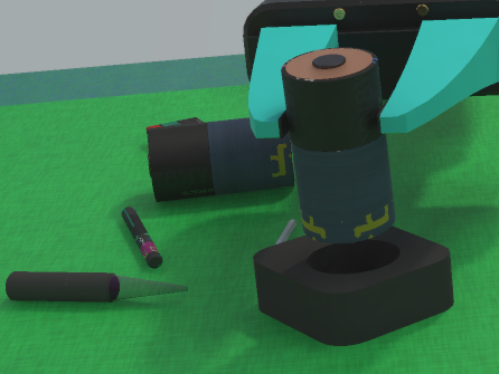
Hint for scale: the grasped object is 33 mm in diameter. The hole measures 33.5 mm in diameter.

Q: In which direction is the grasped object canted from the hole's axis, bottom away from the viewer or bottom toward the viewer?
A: Away
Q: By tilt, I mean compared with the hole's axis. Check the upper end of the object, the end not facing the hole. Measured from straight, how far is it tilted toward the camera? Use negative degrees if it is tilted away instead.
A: 6°
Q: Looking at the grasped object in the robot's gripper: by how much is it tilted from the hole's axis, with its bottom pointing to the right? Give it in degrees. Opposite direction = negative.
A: 1
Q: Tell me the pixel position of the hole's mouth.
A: (353, 256)
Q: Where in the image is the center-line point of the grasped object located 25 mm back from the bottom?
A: (341, 159)
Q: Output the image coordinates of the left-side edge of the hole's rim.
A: (306, 261)
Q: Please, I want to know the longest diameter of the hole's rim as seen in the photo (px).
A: 94 px
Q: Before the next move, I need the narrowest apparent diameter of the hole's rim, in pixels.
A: 33 px
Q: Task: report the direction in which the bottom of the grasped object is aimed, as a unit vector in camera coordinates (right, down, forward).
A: [0.07, 0.93, 0.35]
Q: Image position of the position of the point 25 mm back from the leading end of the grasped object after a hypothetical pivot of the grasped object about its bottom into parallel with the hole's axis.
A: (343, 156)
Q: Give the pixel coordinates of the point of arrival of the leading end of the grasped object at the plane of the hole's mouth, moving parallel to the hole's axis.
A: (352, 257)
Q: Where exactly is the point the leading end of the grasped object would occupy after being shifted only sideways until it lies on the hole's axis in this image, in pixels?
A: (350, 221)
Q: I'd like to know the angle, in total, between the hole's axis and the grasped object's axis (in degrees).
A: 6°
